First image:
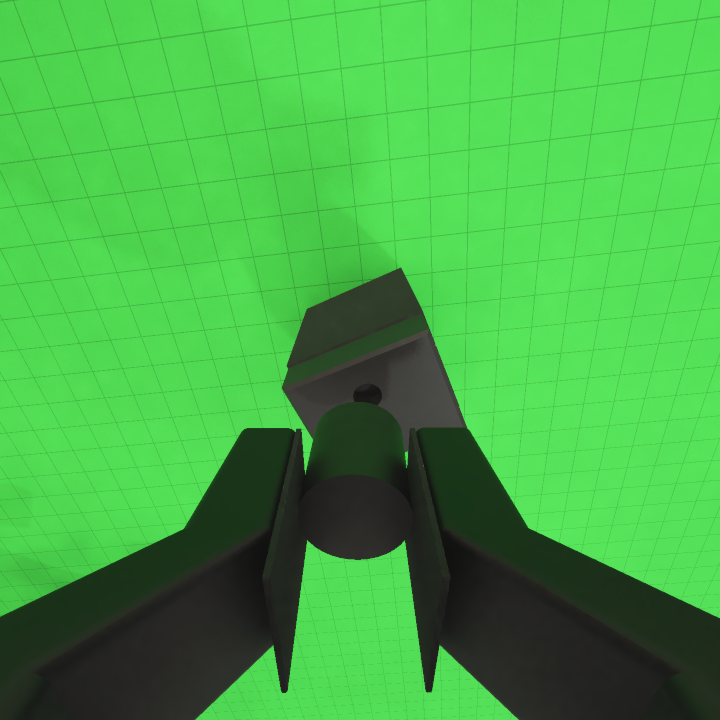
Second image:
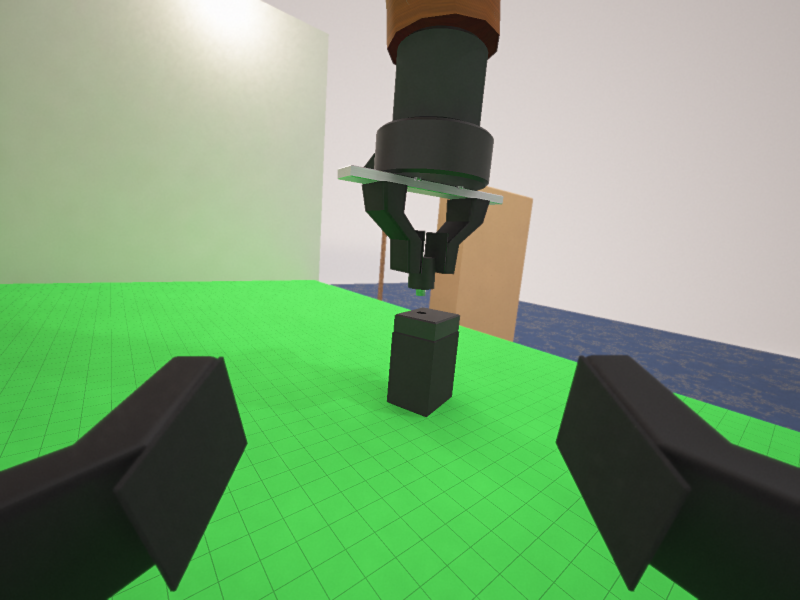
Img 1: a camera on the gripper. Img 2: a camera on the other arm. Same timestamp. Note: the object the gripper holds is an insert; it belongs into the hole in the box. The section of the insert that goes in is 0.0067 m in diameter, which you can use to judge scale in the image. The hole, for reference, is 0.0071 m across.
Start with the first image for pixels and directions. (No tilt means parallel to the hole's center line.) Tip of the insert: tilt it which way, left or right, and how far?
2° to the left
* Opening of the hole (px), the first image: [367, 396]
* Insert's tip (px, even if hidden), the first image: [359, 425]
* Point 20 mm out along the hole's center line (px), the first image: [370, 447]
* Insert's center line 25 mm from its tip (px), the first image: [354, 515]
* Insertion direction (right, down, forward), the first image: [0.00, -0.44, 0.90]
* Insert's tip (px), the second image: [420, 295]
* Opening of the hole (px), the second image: [421, 312]
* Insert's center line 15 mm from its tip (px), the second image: [421, 273]
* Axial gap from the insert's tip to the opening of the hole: 12.4 mm
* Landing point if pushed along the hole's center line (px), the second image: [419, 312]
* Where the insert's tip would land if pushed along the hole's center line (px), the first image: [358, 396]

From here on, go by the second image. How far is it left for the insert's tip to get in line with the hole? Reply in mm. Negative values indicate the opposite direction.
-1.8

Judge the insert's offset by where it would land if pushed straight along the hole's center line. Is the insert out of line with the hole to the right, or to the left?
left

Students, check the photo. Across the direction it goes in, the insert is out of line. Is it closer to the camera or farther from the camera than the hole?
Closer

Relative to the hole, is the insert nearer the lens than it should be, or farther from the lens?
Nearer
